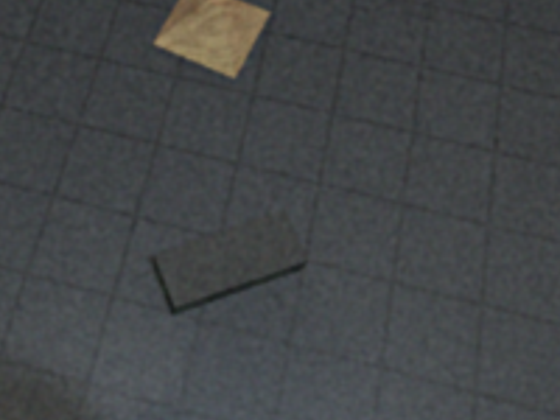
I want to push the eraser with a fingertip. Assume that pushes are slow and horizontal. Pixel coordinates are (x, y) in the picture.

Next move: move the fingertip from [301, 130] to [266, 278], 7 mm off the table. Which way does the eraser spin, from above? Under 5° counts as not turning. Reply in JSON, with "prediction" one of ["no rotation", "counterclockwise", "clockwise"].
{"prediction": "clockwise"}
